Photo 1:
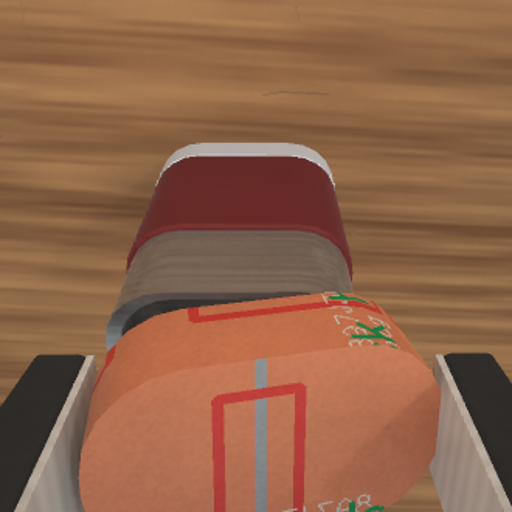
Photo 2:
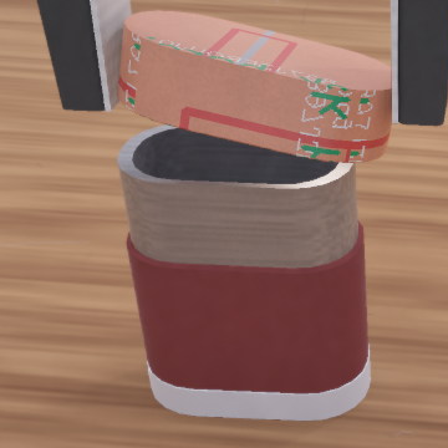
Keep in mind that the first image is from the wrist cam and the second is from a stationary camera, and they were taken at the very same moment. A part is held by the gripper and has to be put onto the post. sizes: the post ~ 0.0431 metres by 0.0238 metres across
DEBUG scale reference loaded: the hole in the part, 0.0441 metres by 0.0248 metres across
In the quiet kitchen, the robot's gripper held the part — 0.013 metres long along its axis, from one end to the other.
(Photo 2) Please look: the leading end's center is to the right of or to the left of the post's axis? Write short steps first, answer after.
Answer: Leading end at x=255, y=120, post at x=237, y=154
Gap along the axis ≈ 6.9 mm
Pushed straight on, it lands at x=258, y=155
Its miss has a component of 20.9 px to the right
Scale that way ≈ 5.52 px/mm
Offset = 20.9 / 5.52 = 3.8 mm
=> Right

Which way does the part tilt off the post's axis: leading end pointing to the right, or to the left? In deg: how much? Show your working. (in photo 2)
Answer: Leading end at x=255, y=120
10 mm back along its center line: x=263, y=66
If it were straight, that would be at x=250, y=68
The difference has a component of 13.4 px to the right
At about 5.75 px/mm, that's 13.4 / 5.75 = 2.3 mm
Its back end leans asin(2.3 / 10) = 13° that way, so its leading end points to the left
=> Left, 13°

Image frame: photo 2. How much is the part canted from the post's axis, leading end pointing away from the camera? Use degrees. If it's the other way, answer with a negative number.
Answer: -8

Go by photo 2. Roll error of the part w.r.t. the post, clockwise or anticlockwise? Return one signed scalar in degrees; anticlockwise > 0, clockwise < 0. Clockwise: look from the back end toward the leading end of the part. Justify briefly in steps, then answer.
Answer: Across its leading end, its midline runs from x=122, y=89 to x=386, y=151
Matched to the post, that would run from x=121, y=89 to x=386, y=150
So it's rolled about 1° clockwise
=> -1
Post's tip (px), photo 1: x=234, y=346
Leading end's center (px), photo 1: x=257, y=382
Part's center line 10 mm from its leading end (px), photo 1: x=269, y=433
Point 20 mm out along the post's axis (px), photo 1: x=225, y=469
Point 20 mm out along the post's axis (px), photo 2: x=226, y=51
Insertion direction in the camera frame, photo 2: [-0.03, 0.79, 0.61]
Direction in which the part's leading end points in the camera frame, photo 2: [-0.23, 0.87, 0.44]
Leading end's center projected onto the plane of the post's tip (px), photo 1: x=257, y=346

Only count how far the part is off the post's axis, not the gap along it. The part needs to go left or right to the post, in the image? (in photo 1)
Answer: Left

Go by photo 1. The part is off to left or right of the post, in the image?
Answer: Right
